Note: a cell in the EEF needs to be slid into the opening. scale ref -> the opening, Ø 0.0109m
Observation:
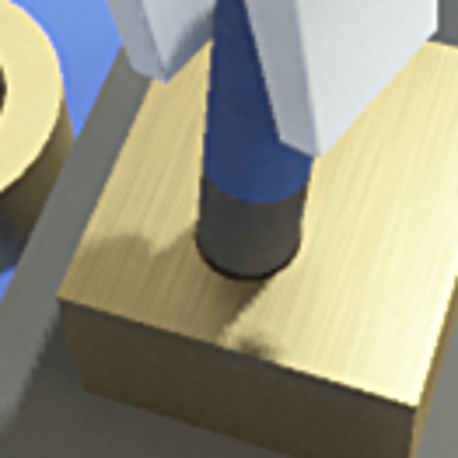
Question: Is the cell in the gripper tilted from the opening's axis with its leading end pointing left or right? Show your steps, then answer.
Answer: Leading end at [247, 231]
20 mm back along its center line: [263, 117]
If it were straight, that would be at [239, 121]
The difference has a component of 23.5 px right
At about 11.08 px/mm, that's 23.5 / 11.08 = 2.1 mm
Its back end leans asin(2.1 / 20) = 6° that way, so its leading end points left
Answer: Left

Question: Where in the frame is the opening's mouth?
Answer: [248, 234]

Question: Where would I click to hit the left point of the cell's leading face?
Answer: [198, 231]

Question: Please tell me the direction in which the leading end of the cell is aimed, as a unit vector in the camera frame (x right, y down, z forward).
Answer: [-0.03, 0.57, 0.82]

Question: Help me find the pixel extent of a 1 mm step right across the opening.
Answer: 9.9

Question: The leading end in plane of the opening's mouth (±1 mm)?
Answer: Yes

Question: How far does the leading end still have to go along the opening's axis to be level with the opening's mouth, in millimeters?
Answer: 0.7 mm
